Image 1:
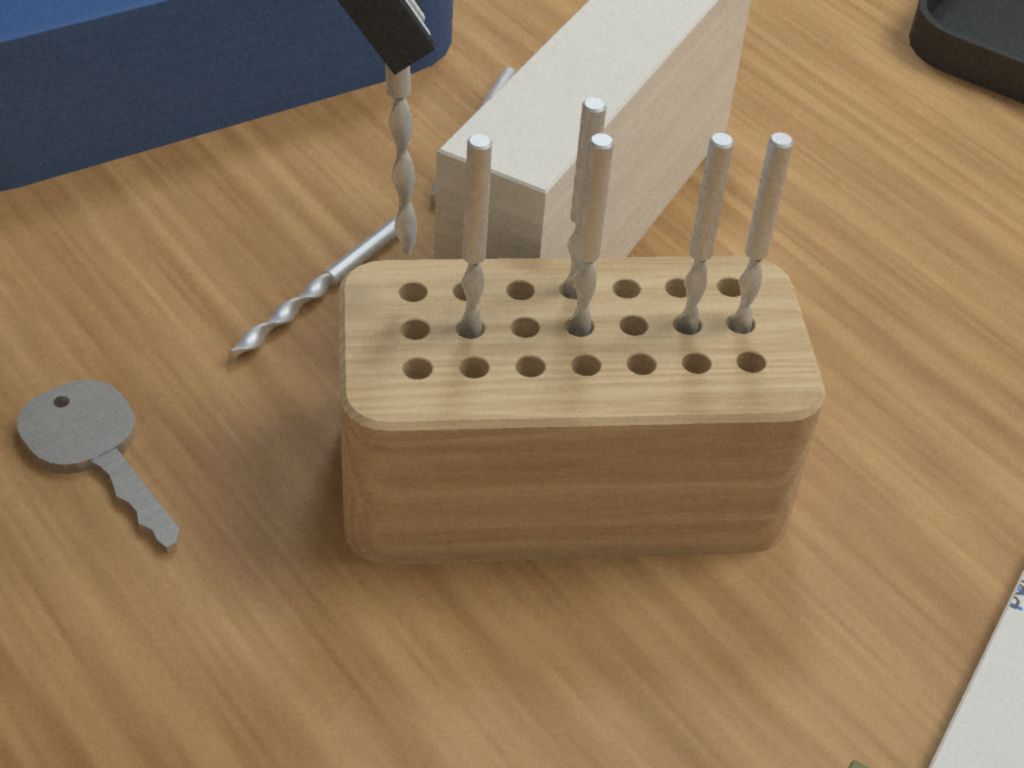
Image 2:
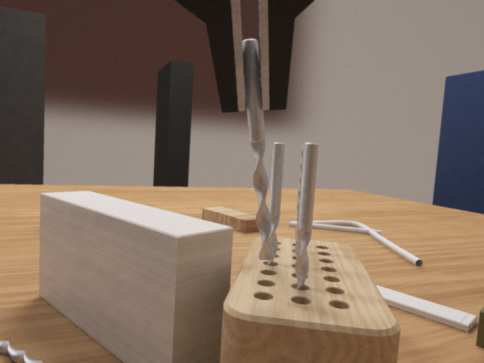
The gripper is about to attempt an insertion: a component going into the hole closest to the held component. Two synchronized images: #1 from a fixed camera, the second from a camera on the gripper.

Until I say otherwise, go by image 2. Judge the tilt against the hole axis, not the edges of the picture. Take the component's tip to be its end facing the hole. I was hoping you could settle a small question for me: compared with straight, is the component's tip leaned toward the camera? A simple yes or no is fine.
No
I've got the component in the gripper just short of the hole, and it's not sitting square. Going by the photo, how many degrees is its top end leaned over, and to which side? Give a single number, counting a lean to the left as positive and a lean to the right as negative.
8°
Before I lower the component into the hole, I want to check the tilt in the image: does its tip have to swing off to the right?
No
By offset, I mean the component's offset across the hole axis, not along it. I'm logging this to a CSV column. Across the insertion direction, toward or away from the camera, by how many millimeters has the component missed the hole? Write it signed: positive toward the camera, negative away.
1
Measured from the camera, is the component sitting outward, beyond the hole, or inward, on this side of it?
Inward
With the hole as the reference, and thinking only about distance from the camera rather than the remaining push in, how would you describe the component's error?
Closer to the camera than the target
